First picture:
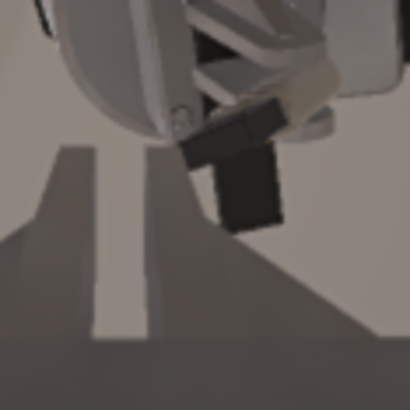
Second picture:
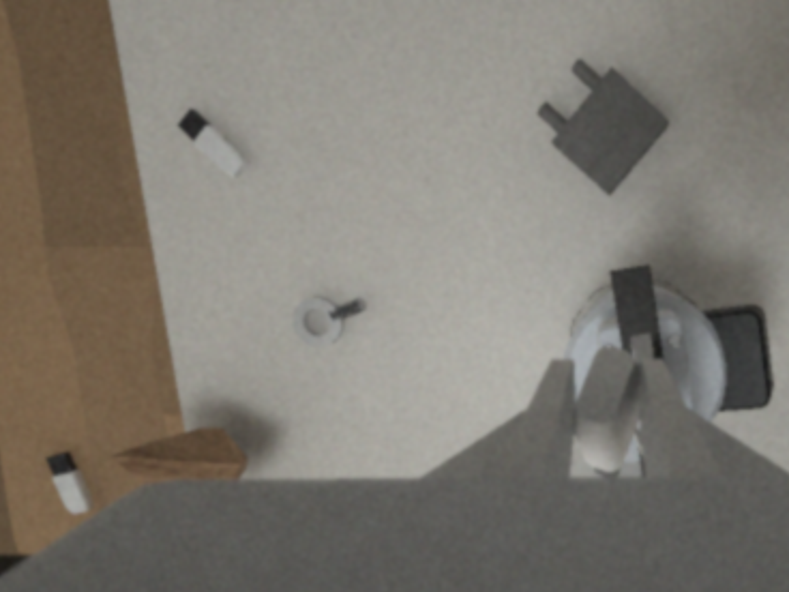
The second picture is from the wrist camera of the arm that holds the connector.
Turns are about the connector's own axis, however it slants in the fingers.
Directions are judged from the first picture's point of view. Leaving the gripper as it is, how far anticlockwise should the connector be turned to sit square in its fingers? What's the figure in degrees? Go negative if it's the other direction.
-20
